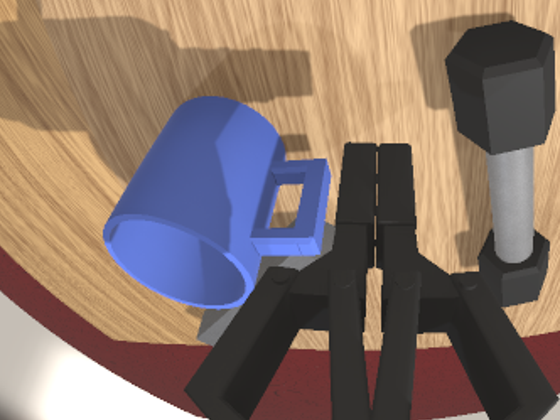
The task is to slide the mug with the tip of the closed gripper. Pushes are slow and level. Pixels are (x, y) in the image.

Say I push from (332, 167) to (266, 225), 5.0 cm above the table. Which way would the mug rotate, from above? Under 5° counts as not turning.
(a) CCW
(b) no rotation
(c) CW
c
